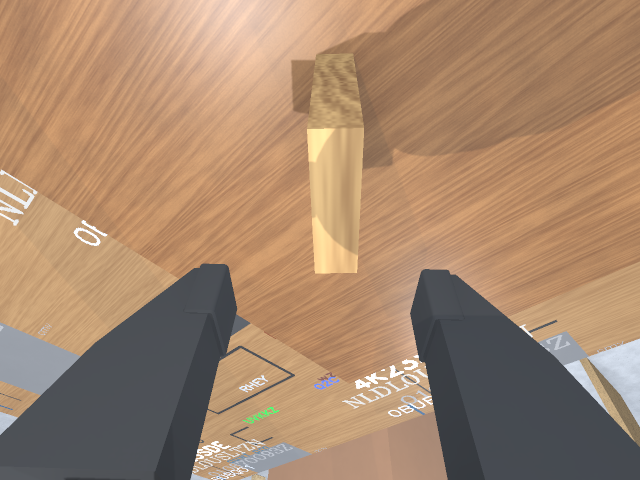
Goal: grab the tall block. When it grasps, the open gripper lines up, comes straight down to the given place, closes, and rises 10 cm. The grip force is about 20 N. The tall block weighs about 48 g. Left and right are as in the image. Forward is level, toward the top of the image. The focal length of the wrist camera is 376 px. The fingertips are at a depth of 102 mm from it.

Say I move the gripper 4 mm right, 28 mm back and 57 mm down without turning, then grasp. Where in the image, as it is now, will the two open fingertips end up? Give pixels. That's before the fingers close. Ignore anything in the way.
[279, 232] and [392, 235]

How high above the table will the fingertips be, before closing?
58 mm

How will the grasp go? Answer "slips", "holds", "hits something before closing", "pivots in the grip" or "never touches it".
holds

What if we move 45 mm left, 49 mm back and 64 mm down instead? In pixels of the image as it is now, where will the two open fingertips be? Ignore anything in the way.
[182, 256] and [282, 259]

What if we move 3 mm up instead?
[231, 295] and [417, 300]
